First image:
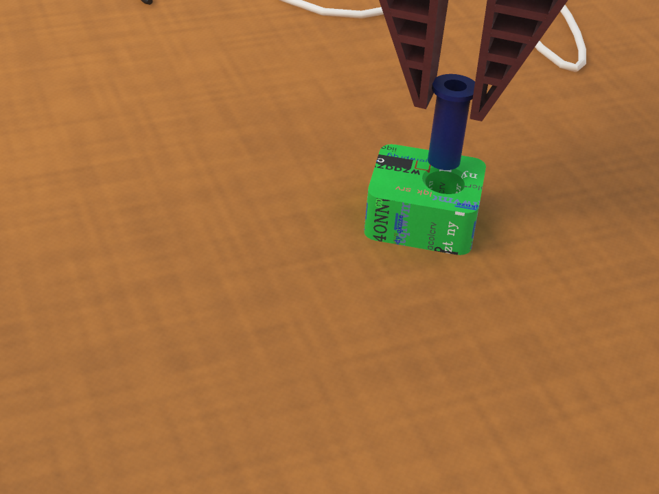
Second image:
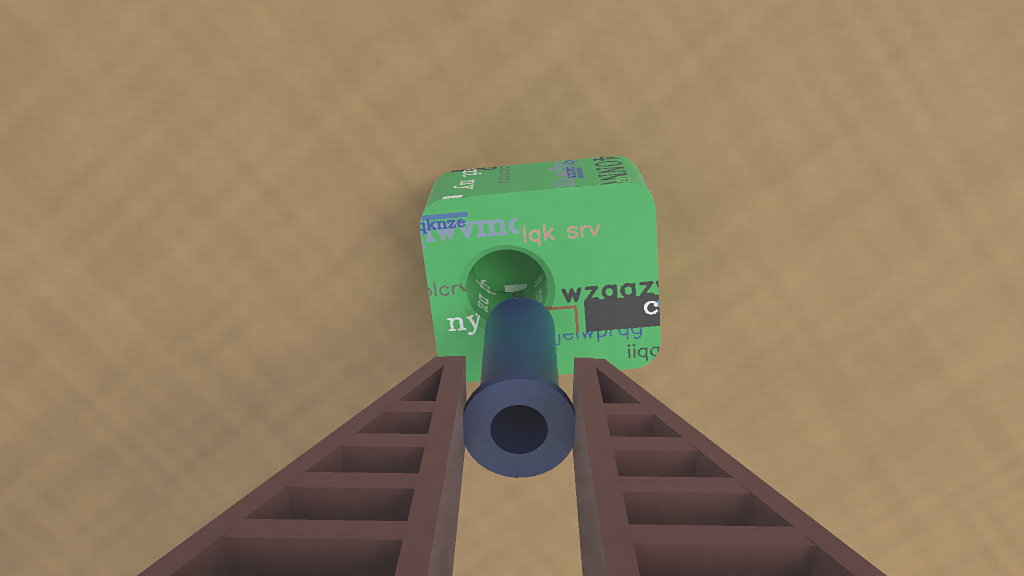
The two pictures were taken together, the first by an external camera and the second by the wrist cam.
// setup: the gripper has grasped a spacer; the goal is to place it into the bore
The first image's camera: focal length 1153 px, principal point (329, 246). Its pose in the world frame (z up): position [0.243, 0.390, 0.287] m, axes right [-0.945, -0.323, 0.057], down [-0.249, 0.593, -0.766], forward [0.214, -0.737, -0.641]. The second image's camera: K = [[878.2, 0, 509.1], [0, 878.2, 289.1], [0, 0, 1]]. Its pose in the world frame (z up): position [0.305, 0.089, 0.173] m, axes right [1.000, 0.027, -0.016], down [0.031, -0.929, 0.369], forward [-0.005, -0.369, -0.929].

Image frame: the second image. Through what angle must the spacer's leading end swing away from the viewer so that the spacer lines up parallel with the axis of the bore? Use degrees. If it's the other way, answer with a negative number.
2.1
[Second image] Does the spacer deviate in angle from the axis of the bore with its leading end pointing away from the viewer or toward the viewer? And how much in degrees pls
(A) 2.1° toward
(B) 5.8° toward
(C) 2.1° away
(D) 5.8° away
A
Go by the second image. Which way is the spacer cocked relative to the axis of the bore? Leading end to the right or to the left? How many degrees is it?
left, 0.1°
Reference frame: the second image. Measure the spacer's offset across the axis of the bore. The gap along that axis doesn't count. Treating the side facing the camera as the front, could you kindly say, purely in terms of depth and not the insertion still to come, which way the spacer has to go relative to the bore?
Toward the front
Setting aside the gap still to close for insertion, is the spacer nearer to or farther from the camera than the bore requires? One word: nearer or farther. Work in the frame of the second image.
farther
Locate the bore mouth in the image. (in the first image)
(445, 179)
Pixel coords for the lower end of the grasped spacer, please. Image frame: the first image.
(443, 160)
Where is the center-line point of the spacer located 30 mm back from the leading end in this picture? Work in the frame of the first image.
(454, 94)
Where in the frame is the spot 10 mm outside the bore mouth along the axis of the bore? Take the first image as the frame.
(448, 159)
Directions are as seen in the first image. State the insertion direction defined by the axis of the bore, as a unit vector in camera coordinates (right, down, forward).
[-0.06, 0.77, 0.64]
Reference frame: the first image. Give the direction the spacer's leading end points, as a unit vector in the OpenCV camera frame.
[-0.07, 0.79, 0.61]
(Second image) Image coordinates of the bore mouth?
(506, 290)
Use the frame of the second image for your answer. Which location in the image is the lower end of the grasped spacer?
(520, 328)
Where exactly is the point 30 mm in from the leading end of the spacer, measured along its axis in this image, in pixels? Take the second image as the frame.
(519, 415)
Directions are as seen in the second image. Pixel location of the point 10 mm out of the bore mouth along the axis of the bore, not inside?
(505, 311)
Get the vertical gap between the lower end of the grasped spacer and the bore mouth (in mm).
4.6 mm
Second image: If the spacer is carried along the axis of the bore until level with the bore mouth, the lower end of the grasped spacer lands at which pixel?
(520, 318)
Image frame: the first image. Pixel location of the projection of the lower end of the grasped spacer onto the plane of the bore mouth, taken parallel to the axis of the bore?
(442, 170)
